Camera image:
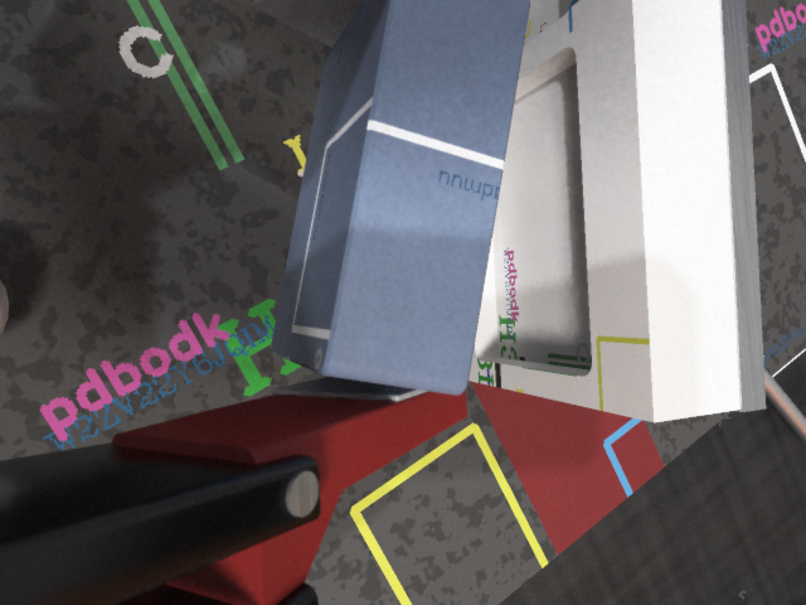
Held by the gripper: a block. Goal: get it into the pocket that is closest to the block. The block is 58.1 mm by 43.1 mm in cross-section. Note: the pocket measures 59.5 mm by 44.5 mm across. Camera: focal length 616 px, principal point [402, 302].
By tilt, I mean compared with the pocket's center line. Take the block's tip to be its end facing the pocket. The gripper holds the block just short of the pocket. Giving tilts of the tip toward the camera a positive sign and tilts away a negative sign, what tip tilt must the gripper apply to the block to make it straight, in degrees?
-1.9°

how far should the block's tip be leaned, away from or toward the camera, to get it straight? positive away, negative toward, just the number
+1.9°

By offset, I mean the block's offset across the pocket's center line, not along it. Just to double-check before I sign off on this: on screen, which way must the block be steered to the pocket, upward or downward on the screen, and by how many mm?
Downward, 2.8 mm

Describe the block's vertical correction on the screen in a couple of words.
Move it down

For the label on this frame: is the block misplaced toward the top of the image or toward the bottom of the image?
Top

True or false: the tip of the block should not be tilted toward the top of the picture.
False

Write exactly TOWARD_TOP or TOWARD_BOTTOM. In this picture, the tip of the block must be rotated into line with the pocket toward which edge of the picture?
TOWARD_TOP

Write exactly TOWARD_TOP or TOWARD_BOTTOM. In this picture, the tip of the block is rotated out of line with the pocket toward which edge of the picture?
TOWARD_BOTTOM

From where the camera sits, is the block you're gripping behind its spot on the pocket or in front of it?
In front

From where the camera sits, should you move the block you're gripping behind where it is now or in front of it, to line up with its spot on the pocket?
Behind
